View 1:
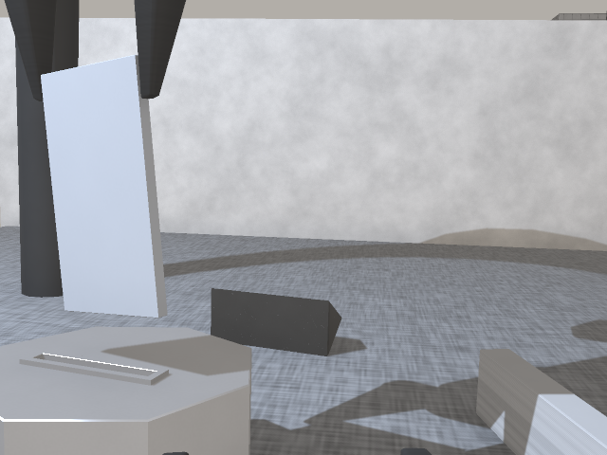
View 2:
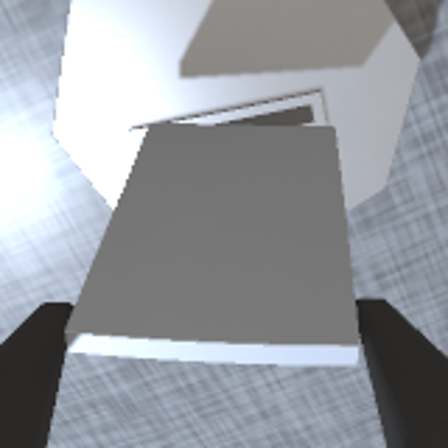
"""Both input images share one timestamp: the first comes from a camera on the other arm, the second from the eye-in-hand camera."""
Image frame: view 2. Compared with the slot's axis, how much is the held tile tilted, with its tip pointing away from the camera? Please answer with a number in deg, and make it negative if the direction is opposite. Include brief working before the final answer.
If it were straight, the held tile would be seen about 23° from end-on
It's seen about 24° from end-on
Its back end leans 24 - 23 = 1° farther from the camera, so its tip points closer to the camera
So: -1
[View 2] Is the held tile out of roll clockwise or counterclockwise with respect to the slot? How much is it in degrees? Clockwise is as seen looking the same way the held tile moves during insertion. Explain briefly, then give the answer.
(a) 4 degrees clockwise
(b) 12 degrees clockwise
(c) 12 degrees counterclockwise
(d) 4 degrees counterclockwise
Across its tip, its midline runs from (150, 130) to (335, 134)
Matched to the slot, that would run from (152, 146) to (333, 117)
So it's rolled about 12° clockwise
So: b
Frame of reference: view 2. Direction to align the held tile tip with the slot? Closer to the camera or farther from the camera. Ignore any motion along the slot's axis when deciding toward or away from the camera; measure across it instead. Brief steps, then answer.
View 2: tip at (242, 132), slot at (227, 130)
View 1: tip at (113, 312), slot at (93, 364)
Let g be the gap along the axis, d the offset away from view 2's camera, and s the offset to the right in view 2
s ≈ 4.2 mm
In view 2 it looks 0.8 mm out along the axis: 0.39 g + 0.92 d - 0.02 s = 0.8
In view 1 it looks 19.4 mm out along the axis: 0.95 g - 0.22 d - 0.22 s = 19.4
Solving: g = 19.7 mm, d = -7.4 mm
So: farther
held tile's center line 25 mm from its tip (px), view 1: (107, 251)
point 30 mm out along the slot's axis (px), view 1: (92, 289)
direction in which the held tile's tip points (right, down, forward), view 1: [0.07, 0.99, 0.08]
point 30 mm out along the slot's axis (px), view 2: (230, 172)
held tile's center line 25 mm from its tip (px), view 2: (236, 172)
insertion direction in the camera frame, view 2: [-0.02, -0.26, 0.96]
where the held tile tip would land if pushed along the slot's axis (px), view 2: (239, 107)
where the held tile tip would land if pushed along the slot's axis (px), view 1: (114, 360)
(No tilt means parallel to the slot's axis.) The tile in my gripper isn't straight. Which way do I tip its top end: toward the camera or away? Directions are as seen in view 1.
Toward the camera.
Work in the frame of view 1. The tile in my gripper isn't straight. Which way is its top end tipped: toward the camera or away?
Away from the camera.
